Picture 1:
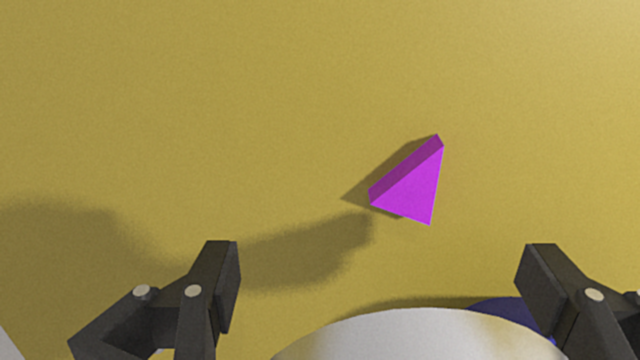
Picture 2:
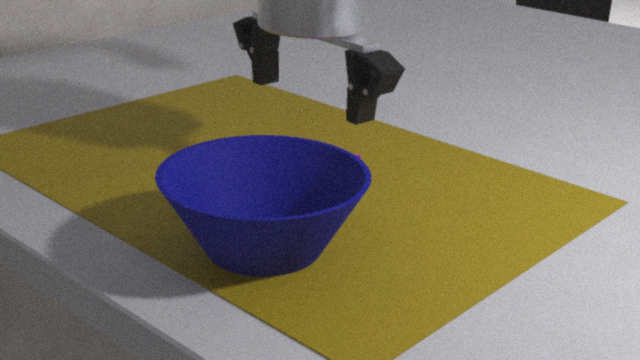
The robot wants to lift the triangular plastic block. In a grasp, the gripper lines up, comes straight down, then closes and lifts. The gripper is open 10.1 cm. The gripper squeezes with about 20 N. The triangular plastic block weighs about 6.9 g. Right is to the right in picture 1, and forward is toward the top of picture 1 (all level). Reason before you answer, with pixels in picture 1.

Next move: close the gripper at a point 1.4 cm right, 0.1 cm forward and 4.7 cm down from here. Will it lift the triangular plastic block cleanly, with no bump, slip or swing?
Open fingertips: (287, 190) and (507, 192)
Their height above the table: 0.7 cm
Way in: clear.
The fingers overlap it by 0.5 cm from their tips.
Width at the pads: 2.8 cm
Once gripped, the pads press on it head-on.
Weight: about 6.9 g
Center of mass: (411, 186), 0.4 cm horizontally from the middle of where it's gripped
The pads can hold that.
Answer: Yes
